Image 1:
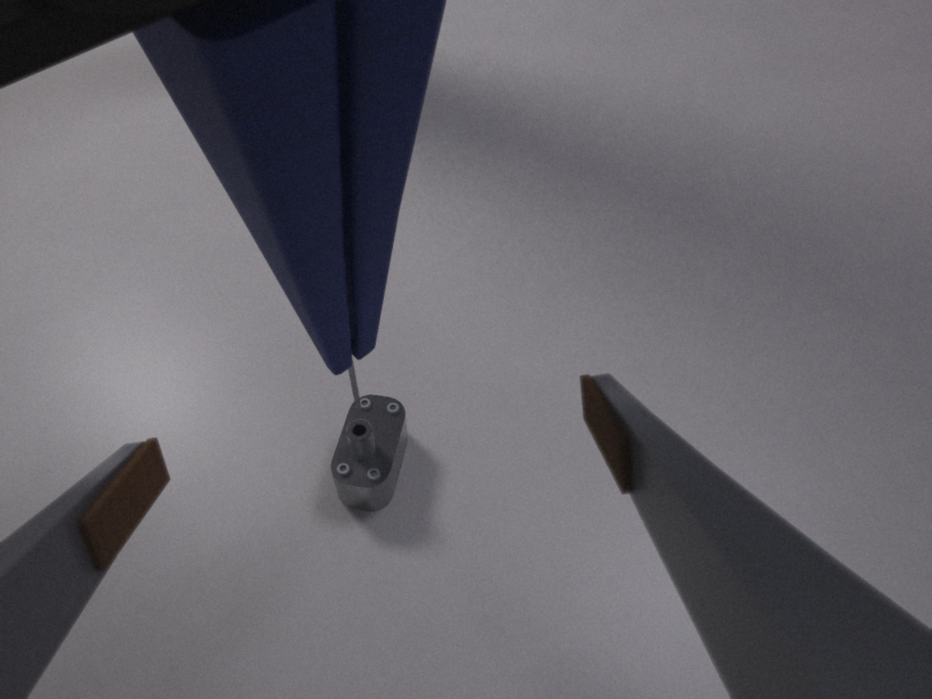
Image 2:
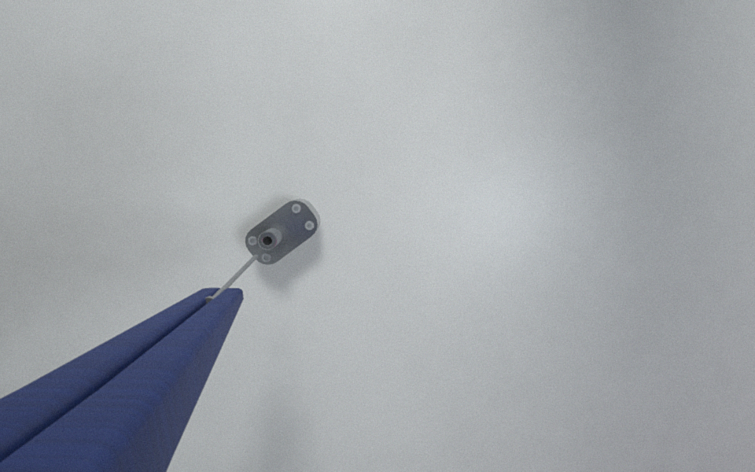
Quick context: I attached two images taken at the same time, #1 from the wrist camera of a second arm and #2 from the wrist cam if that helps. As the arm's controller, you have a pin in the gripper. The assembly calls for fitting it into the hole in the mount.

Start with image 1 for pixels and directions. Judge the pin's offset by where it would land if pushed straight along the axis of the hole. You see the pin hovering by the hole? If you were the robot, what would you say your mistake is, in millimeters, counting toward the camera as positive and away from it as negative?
+3.3 mm

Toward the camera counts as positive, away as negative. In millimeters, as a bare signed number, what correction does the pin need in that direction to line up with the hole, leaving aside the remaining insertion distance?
-3.3

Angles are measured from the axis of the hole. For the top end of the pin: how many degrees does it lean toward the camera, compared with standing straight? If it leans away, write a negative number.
+9°

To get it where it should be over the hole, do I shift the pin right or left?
left

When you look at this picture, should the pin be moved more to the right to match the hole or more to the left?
left

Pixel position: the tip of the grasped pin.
(359, 409)

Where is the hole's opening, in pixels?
(359, 429)

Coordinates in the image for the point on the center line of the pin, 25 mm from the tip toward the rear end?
(352, 375)

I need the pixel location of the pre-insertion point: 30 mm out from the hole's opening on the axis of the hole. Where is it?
(349, 380)

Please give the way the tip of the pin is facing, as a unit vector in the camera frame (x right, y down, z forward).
[-0.06, 0.50, 0.86]

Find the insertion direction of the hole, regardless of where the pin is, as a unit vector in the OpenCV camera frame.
[-0.02, 0.63, 0.78]

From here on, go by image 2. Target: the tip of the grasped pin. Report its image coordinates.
(257, 254)

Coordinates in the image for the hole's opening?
(267, 240)

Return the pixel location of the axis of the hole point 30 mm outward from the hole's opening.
(251, 252)

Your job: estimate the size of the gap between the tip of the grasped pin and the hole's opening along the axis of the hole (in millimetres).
17.2 mm

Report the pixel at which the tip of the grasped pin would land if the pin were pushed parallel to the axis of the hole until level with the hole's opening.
(266, 247)

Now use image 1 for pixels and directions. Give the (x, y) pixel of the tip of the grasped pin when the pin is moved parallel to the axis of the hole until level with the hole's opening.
(363, 436)

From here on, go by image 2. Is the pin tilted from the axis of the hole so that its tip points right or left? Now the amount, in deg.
right, 5°

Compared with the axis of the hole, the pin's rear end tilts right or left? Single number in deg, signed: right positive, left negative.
-5
